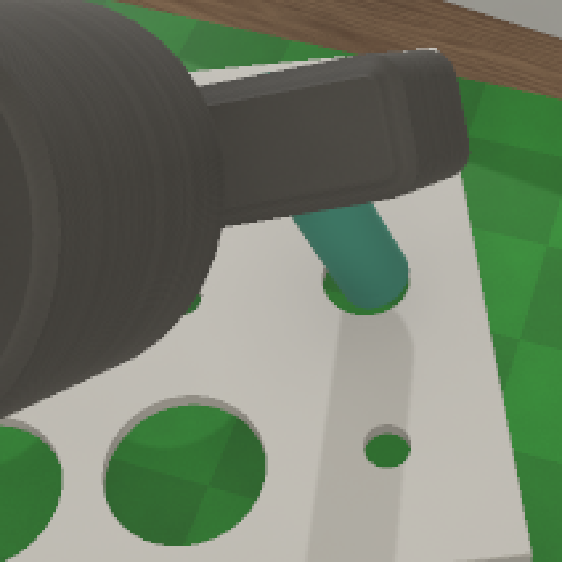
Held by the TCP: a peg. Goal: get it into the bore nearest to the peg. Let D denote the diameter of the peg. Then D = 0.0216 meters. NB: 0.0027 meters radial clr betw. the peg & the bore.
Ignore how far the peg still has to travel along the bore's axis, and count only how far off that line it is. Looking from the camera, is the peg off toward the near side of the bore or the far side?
Near side
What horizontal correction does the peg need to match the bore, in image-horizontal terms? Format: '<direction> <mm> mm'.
left 3 mm
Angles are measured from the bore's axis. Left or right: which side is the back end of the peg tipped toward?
Left
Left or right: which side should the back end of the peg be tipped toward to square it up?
Right
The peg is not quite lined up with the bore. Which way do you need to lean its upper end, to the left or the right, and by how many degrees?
To the right, 18°
